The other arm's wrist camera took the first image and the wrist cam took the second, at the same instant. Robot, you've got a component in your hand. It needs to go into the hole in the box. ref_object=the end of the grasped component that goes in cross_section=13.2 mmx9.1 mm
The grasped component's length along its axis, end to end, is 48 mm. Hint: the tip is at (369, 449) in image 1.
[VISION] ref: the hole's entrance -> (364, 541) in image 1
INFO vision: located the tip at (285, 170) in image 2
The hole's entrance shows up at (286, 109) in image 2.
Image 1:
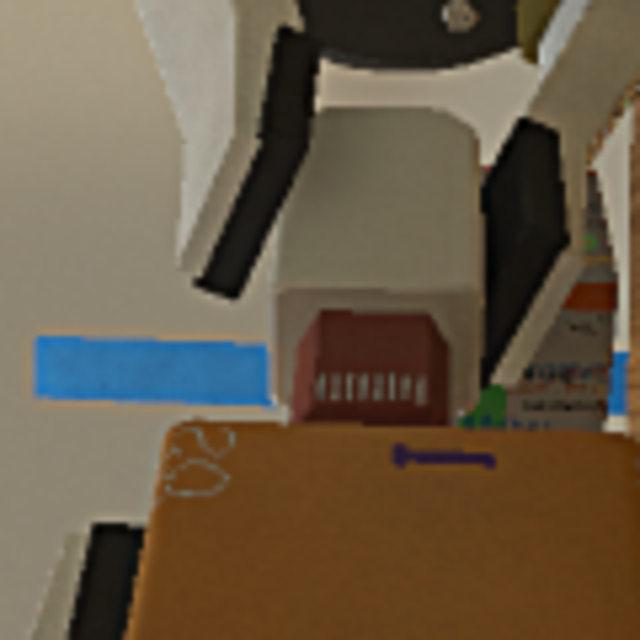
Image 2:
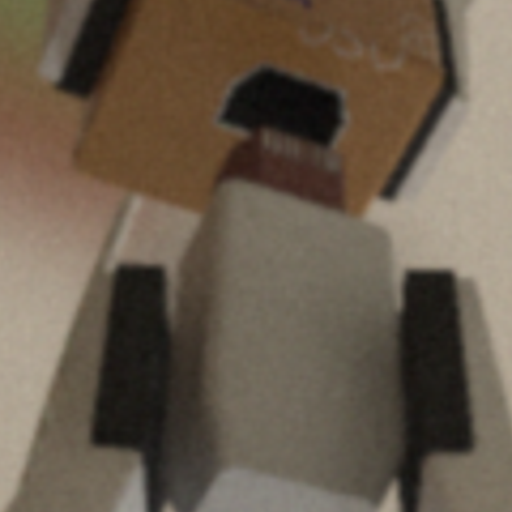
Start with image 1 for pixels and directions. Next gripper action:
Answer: It's lined up and straight, so guide it straight in.
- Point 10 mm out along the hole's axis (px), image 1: (368, 458)
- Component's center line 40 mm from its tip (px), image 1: (382, 192)
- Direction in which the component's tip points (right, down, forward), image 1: [-0.02, 0.50, -0.87]
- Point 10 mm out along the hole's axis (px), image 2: (285, 164)
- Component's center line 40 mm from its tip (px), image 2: (281, 453)
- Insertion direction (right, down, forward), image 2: [-0.01, -0.47, 0.88]
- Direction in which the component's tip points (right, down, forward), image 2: [-0.01, -0.47, 0.88]
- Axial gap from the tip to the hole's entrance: 11.2 mm
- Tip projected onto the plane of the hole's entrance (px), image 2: (286, 109)
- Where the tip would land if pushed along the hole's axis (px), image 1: (364, 541)
